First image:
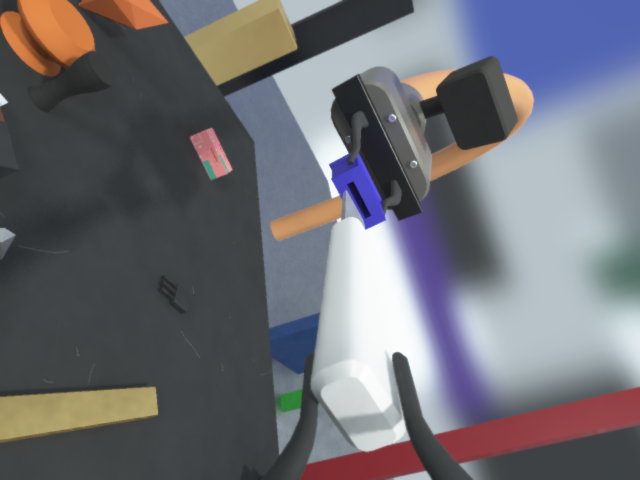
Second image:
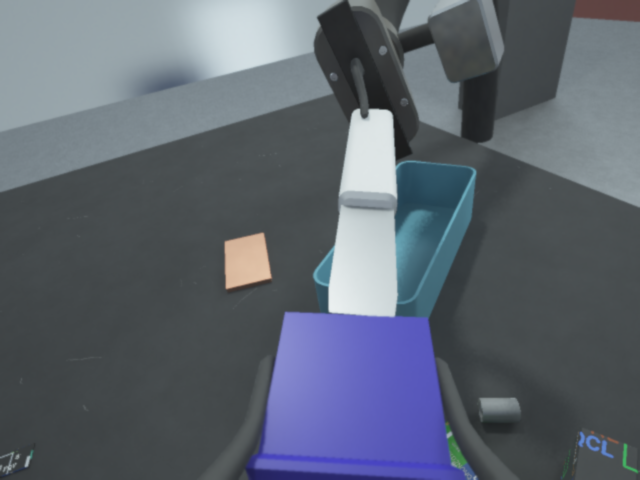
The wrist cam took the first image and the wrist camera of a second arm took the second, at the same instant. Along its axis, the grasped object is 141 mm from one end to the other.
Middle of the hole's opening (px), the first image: (359, 200)
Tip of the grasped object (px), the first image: (353, 205)
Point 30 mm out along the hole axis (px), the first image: (362, 219)
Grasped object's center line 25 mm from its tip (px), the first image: (354, 220)
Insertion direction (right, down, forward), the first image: [0.02, -0.41, 0.91]
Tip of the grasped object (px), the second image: (361, 315)
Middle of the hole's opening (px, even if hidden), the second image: (354, 336)
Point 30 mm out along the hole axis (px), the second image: (356, 257)
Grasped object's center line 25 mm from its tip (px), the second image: (364, 256)
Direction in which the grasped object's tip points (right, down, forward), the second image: [-0.10, 0.63, -0.77]
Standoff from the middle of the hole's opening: 9 mm
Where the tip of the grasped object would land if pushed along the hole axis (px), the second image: (361, 343)
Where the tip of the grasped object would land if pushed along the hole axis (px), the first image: (353, 199)
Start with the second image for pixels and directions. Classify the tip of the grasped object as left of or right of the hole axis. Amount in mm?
2 mm right
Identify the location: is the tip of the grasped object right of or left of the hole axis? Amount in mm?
2 mm right
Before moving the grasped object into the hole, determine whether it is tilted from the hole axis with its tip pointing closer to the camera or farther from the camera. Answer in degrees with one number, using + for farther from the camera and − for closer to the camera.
-1
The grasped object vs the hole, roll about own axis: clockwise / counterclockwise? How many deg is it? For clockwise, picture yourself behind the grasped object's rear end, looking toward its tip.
1 deg counterclockwise
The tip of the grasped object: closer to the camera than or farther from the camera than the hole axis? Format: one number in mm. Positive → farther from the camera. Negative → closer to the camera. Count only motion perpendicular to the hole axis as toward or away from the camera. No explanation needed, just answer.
3
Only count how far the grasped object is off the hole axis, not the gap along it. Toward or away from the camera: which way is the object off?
Away from the camera
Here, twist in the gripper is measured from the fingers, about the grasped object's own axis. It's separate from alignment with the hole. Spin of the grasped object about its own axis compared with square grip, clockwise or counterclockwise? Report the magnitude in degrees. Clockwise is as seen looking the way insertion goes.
29 deg counterclockwise
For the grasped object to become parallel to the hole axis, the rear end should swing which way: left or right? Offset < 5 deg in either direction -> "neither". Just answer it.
neither
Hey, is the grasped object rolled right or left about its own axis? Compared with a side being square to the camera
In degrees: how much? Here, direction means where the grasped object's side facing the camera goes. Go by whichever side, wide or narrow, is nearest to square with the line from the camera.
2 deg right
